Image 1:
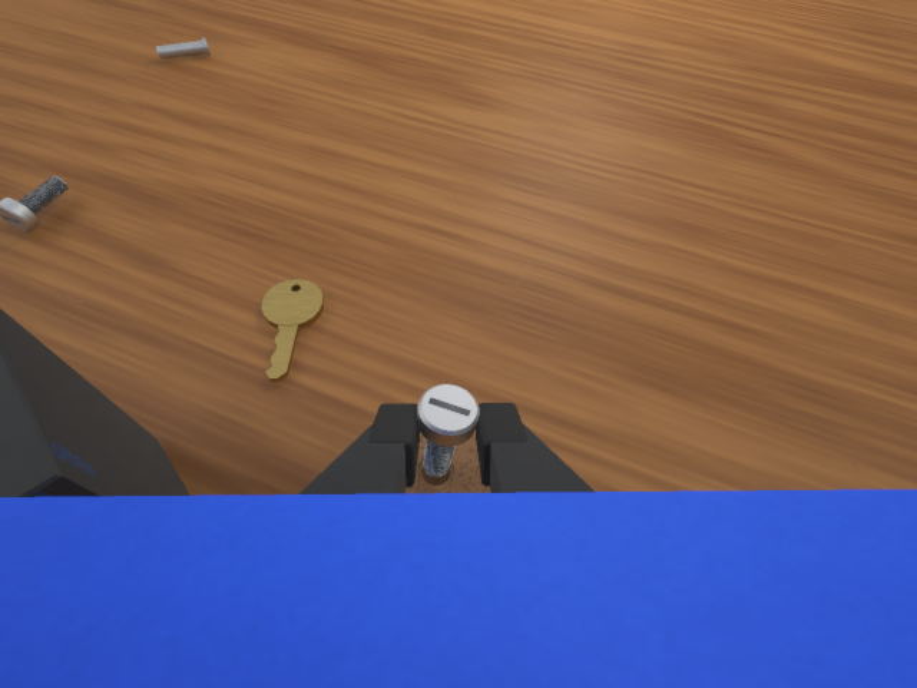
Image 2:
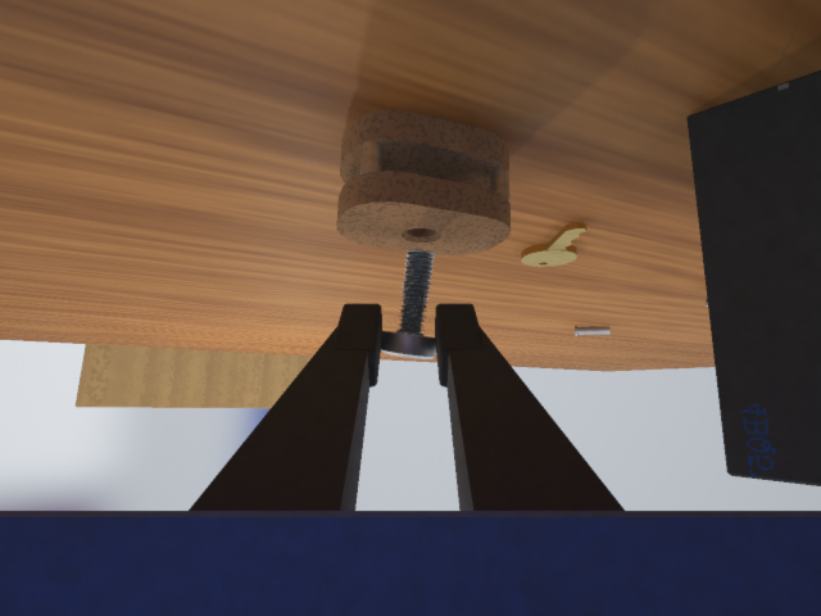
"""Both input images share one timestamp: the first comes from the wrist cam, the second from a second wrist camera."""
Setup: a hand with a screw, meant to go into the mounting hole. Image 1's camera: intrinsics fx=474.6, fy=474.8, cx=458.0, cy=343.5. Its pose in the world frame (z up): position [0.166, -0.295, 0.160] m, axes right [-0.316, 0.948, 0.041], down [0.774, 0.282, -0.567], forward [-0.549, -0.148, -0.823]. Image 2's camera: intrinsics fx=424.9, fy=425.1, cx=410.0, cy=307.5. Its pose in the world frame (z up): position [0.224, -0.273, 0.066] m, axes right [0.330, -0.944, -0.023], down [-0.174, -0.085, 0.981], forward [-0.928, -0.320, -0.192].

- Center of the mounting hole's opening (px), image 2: [421, 235]

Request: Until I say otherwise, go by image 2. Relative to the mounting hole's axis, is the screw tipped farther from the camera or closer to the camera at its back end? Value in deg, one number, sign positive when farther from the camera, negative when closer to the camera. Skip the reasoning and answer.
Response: 8.6

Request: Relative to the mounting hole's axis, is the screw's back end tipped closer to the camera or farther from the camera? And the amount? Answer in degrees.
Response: 8.6 deg farther
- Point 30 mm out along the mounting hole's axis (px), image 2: [419, 344]
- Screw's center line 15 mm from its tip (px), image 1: [442, 436]
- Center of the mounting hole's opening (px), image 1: [436, 470]
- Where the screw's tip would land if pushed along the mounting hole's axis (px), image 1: [435, 470]

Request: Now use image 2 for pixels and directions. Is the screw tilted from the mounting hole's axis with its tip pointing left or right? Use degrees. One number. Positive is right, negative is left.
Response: 6.6
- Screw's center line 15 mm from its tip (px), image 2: [413, 306]
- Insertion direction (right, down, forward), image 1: [-0.04, 0.57, 0.82]
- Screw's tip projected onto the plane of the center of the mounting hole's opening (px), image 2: [421, 235]
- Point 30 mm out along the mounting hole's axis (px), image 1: [436, 427]
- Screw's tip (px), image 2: [421, 251]

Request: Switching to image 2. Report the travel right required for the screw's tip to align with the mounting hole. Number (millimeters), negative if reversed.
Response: -0.1
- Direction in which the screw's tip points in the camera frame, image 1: [-0.15, 0.68, 0.72]
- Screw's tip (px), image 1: [436, 464]
